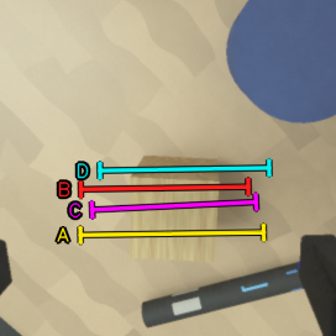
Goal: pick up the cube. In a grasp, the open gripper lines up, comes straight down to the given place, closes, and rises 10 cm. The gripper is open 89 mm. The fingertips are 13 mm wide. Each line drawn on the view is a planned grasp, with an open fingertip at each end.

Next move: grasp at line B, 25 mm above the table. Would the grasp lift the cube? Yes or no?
Yes
